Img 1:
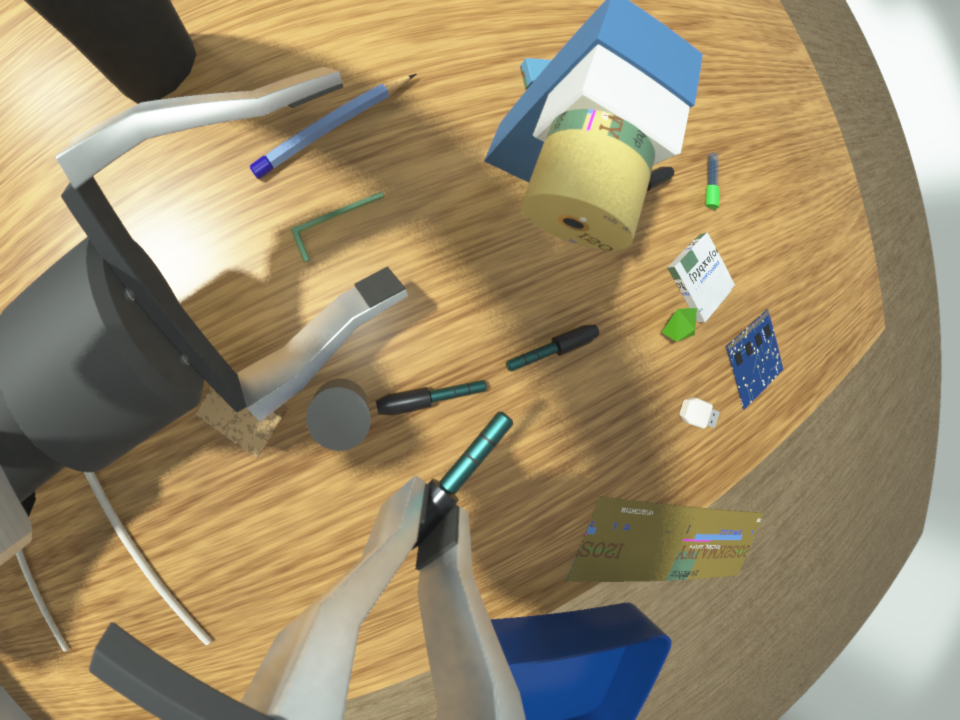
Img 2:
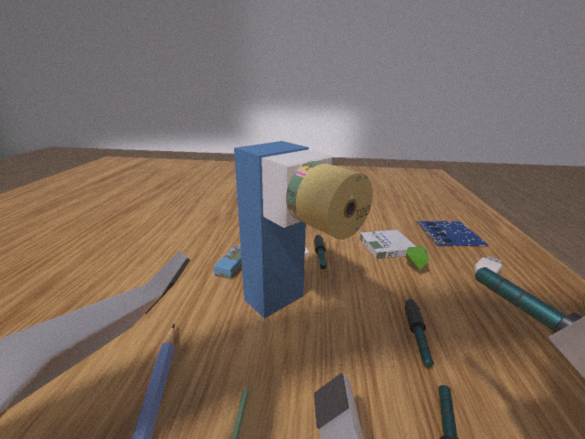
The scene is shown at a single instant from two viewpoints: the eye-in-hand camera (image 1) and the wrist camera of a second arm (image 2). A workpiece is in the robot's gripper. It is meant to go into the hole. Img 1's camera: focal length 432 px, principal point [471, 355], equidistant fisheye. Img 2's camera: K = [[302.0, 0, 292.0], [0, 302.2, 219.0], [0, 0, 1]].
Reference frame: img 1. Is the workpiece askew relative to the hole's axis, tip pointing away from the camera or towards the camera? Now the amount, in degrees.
8 degrees away

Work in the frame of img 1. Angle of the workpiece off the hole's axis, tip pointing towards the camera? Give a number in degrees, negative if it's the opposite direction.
-8

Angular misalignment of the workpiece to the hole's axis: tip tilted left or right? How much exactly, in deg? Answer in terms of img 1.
19 degrees right

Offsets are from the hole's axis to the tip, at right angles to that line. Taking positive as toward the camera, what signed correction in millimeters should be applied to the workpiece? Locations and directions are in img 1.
+8.5 mm

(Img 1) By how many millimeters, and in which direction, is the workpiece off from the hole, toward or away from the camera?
8.5 mm away from the camera
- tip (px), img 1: [507, 415]
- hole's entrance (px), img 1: [573, 223]
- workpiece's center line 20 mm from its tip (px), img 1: [466, 465]
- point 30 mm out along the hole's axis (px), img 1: [542, 314]
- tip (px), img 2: [479, 272]
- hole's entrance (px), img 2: [350, 208]
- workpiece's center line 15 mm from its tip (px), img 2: [517, 296]
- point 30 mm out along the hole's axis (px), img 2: [403, 229]
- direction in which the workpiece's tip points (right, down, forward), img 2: [-0.35, -0.40, 0.85]
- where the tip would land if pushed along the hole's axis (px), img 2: [353, 220]
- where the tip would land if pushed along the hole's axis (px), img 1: [572, 233]
